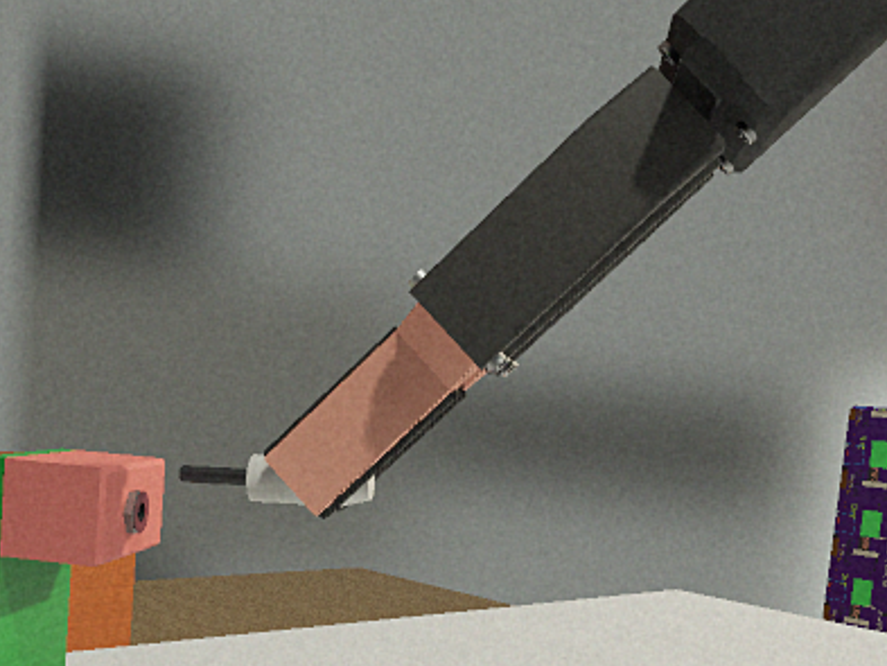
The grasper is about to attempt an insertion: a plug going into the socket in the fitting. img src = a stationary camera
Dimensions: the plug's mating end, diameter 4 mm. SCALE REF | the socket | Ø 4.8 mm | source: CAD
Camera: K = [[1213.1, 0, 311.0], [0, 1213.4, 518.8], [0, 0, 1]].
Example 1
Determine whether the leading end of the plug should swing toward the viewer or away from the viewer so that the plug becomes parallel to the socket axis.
Toward

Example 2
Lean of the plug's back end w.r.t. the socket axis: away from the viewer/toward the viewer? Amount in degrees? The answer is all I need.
3 deg toward

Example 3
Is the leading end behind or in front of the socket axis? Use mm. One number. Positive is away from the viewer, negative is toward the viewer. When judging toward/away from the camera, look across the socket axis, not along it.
3

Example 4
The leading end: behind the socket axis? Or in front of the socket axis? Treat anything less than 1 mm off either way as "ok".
Behind

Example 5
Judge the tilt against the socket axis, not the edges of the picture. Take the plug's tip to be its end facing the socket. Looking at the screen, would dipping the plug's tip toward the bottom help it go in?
No

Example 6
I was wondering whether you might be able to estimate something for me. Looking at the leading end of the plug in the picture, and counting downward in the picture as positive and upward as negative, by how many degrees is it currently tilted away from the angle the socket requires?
+2°

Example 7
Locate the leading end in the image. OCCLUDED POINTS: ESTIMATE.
[181, 473]

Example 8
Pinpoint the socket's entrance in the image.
[141, 512]

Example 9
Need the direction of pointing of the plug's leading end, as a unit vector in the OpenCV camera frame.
[-0.97, -0.06, 0.25]

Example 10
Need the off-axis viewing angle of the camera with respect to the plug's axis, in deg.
69

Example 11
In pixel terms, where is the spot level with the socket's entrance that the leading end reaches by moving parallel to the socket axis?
[150, 470]

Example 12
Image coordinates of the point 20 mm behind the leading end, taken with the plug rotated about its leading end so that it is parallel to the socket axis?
[262, 481]
